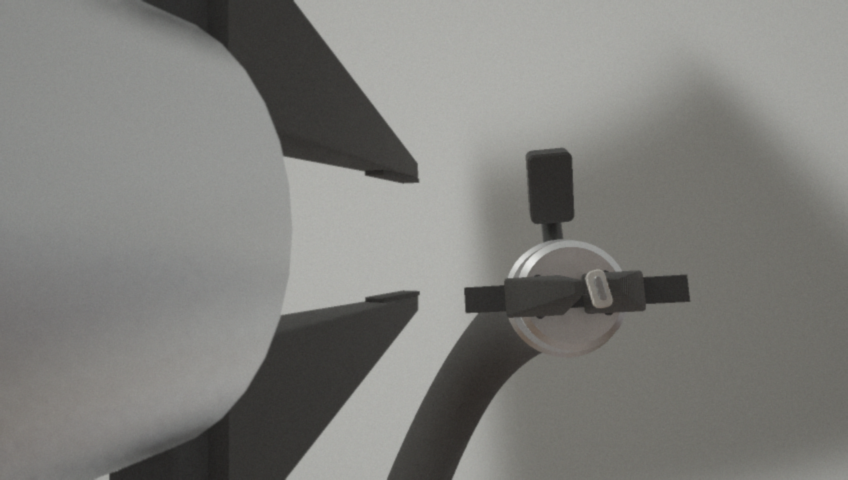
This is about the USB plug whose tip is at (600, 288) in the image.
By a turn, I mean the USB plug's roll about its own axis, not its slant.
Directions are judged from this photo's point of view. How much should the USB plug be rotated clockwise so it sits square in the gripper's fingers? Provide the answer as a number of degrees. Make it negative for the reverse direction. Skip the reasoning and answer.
11
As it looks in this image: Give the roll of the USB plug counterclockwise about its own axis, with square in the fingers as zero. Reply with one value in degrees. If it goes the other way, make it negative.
11
